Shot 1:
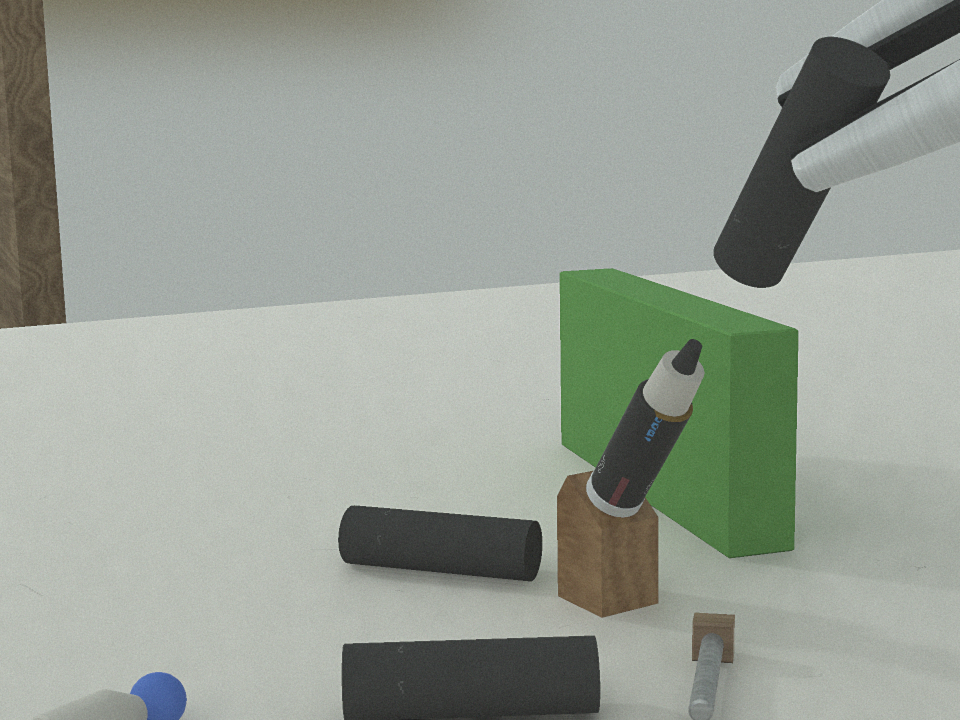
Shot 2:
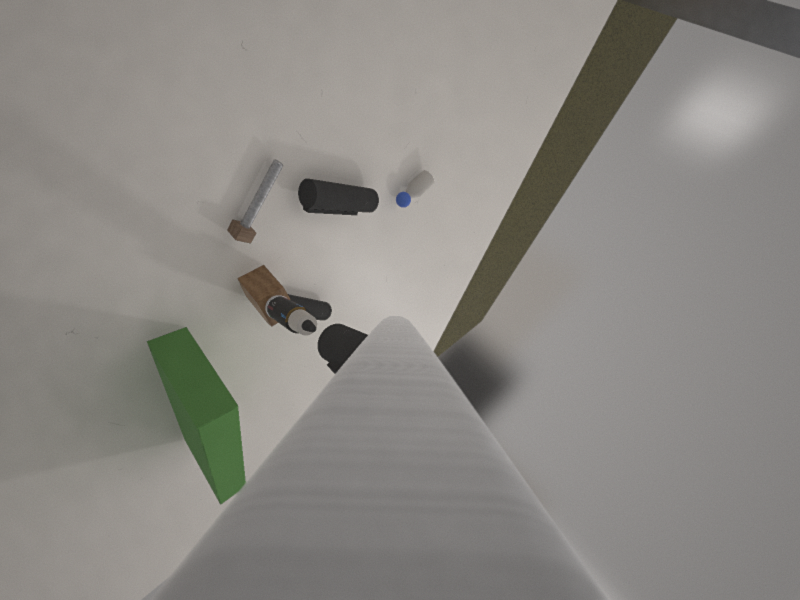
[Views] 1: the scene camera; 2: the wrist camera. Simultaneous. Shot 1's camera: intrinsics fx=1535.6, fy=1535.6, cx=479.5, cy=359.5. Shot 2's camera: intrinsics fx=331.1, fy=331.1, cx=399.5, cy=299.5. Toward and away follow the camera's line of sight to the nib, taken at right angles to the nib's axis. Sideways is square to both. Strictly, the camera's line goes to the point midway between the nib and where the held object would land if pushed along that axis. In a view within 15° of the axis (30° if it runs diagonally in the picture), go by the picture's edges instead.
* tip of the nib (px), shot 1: [695, 344]
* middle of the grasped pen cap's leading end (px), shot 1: [747, 263]
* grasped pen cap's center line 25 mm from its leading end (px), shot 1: [791, 178]
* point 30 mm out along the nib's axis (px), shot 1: [746, 250]
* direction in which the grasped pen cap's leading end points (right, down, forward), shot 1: [-0.26, 0.69, 0.67]
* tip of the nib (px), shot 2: [313, 328]
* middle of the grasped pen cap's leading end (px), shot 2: [335, 342]
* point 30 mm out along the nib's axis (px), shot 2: [340, 346]
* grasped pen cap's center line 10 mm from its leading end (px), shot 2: [347, 348]
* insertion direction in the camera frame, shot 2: [-0.60, -0.18, 0.78]
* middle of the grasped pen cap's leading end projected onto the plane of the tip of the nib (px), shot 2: [310, 327]
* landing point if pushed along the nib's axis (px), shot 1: [701, 348]

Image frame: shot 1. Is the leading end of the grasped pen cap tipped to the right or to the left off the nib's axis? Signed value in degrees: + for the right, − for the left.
+1

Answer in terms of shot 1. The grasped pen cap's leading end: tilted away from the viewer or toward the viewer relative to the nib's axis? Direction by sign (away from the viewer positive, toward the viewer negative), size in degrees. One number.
+2

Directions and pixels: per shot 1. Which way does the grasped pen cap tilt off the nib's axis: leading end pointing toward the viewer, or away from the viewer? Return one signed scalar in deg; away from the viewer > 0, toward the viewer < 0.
+2
